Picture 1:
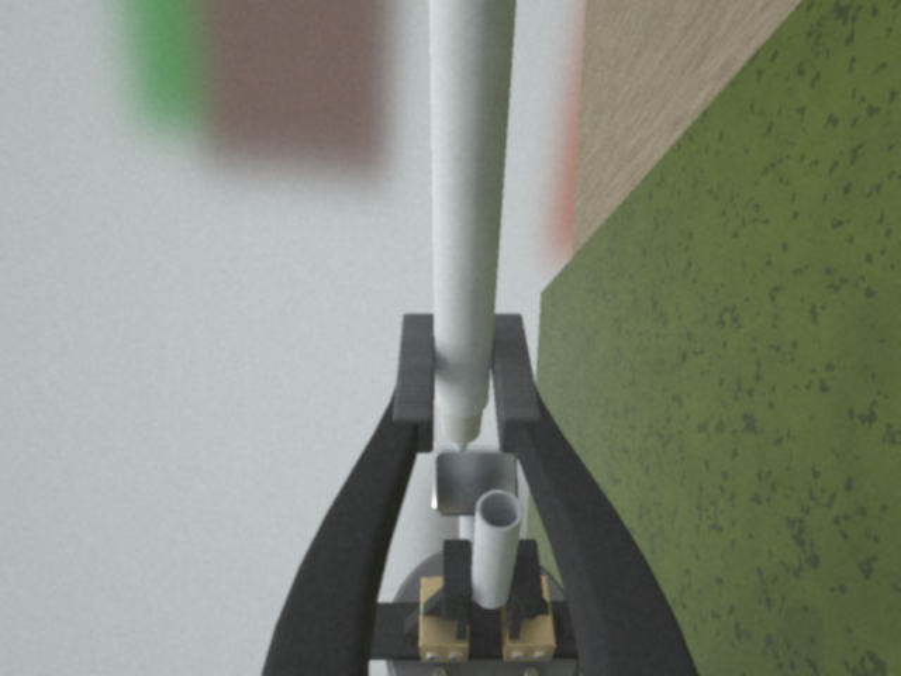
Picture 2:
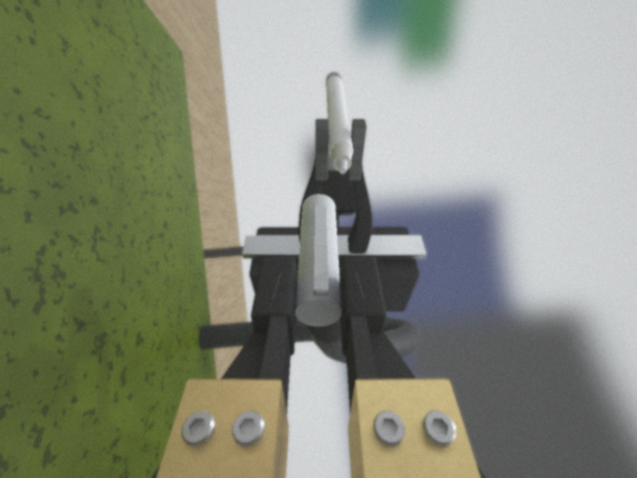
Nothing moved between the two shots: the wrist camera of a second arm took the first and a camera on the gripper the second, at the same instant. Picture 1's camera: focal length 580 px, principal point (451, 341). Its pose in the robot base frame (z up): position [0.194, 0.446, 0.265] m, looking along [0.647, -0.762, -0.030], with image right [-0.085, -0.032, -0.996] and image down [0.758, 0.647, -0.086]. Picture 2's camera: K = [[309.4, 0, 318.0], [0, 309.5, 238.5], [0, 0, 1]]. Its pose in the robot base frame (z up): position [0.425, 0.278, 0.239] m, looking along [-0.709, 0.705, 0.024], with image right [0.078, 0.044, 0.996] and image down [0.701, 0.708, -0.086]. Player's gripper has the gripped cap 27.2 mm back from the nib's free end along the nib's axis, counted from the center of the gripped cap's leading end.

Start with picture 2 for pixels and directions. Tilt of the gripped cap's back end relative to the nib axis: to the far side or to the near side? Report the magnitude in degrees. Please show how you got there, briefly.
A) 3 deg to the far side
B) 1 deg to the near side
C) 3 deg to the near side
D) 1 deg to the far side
Leading end at (318, 207)
30 mm back along its center line: (318, 262)
If it were straight, that would be at (318, 265)
The difference has a component of 3.0 px to the near side
At about 2.02 px/mm, that's 3.0 / 2.02 = 1.5 mm
Its back end leans asin(1.5 / 30) = 3° that way, so its leading end points to the far side
Answer: C

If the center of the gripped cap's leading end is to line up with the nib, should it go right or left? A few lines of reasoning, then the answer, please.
Leading end at (318, 207), nib at (342, 170)
Gap along the axis ≈ 27.2 mm
Pushed straight on, it lands at (318, 169)
Its miss has a component of 24.1 px left
Scale that way ≈ 2.19 px/mm
Offset = 24.1 / 2.19 = 11.0 mm
Answer: right

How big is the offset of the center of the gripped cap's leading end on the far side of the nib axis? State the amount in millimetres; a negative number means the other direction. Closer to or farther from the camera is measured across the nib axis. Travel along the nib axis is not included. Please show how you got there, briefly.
Leading end at (318, 207), nib at (342, 170)
Gap along the axis ≈ 27.2 mm
Pushed straight on, it lands at (318, 169)
Its miss has a component of 2.7 px to the near side
Scale that way ≈ 1.89 px/mm
Offset = 2.7 / 1.89 = 1.4 mm
Answer: -1.4
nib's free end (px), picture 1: (460, 447)
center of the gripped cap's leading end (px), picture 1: (499, 509)
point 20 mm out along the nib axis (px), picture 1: (459, 496)
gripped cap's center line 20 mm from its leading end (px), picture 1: (495, 545)
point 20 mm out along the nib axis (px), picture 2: (345, 197)
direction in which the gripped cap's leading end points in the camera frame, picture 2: [0.00, -0.67, 0.74]
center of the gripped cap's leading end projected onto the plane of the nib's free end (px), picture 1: (506, 445)

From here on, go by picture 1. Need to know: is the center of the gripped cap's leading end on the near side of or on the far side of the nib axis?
far side

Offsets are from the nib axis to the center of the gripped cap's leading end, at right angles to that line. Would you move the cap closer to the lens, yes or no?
Yes
